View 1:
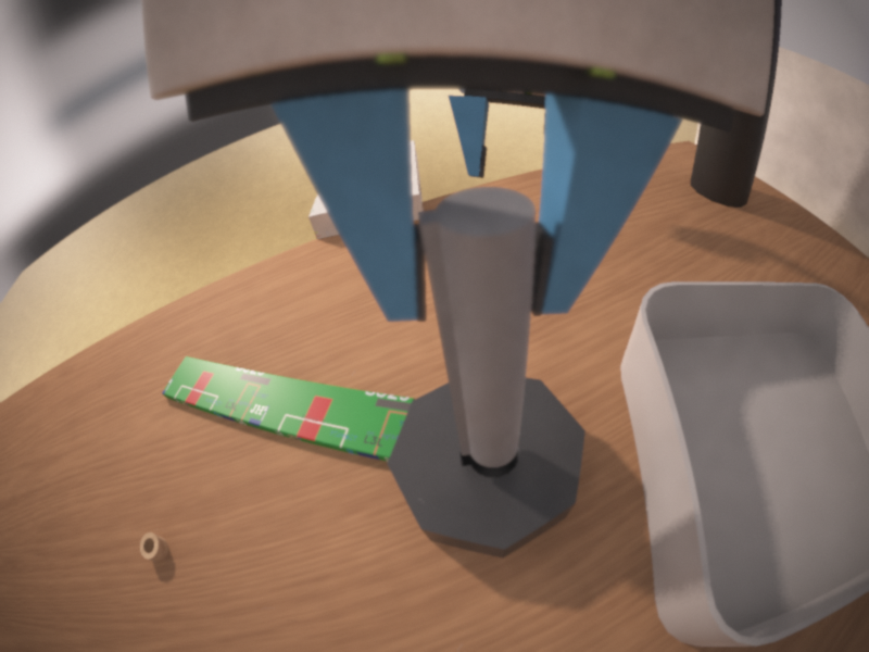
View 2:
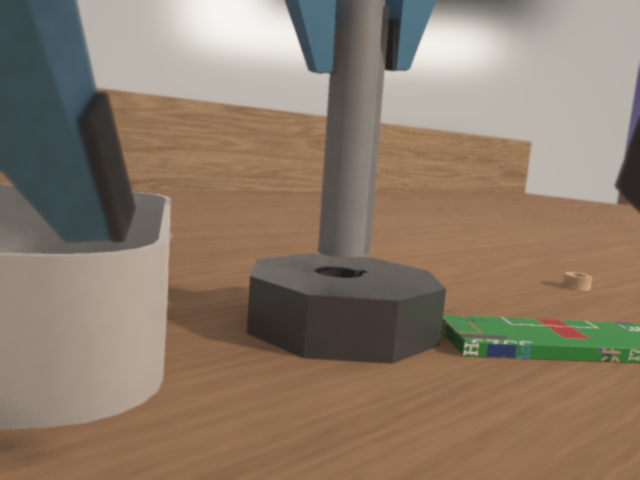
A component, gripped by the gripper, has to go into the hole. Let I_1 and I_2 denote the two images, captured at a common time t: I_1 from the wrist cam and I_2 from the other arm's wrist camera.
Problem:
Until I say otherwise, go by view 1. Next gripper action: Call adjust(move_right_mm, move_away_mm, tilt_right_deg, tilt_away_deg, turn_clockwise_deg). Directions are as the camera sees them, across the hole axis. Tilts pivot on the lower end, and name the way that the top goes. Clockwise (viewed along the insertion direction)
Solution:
adjust(0.0, -0.3, -1, 0, 0)
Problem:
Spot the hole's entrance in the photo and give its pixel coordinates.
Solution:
x=493, y=454
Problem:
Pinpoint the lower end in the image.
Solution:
x=493, y=444
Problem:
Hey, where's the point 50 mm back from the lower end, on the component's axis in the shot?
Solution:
x=492, y=368
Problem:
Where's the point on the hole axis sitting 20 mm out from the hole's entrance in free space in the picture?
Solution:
x=493, y=432
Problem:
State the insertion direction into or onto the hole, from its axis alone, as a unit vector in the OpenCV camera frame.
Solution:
[0.14, 0.68, 0.72]
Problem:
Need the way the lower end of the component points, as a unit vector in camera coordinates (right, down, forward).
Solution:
[0.13, 0.68, 0.72]
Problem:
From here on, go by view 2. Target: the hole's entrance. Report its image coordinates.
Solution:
x=338, y=271
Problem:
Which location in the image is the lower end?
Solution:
x=340, y=252
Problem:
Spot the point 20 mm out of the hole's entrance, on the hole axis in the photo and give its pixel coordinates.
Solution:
x=342, y=225
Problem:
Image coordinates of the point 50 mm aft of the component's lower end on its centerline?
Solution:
x=349, y=132
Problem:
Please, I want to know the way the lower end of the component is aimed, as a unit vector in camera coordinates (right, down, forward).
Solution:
[-0.07, 0.98, 0.17]
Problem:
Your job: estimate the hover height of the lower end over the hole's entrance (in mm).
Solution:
8 mm
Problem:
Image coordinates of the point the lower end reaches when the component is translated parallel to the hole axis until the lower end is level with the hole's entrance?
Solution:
x=338, y=272
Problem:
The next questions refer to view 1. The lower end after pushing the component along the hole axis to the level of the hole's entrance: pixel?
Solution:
x=493, y=453
